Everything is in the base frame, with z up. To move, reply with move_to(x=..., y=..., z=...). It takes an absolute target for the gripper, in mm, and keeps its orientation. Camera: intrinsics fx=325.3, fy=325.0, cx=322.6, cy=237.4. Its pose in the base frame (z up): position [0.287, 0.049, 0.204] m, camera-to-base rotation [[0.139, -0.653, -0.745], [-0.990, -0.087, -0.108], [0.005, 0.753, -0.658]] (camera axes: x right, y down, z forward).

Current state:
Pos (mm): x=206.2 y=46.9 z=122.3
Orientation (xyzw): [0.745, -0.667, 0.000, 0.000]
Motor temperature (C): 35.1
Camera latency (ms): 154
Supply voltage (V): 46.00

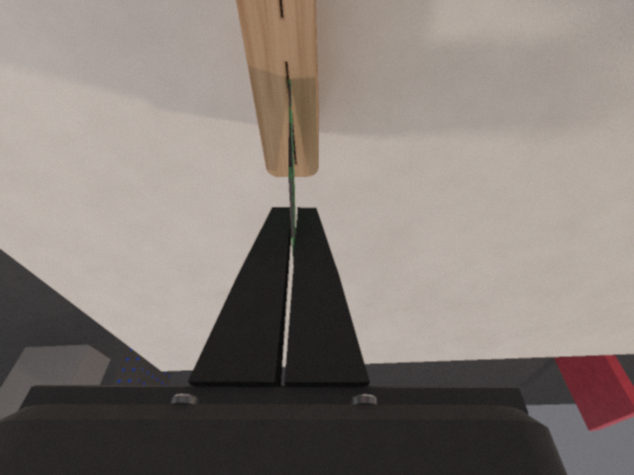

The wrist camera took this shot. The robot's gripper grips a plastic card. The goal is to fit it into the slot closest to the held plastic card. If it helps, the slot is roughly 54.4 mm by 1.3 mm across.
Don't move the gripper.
move_to(x=206.2, y=46.9, z=122.3)
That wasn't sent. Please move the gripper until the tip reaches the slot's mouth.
move_to(x=212.9, y=47.8, z=118.7)
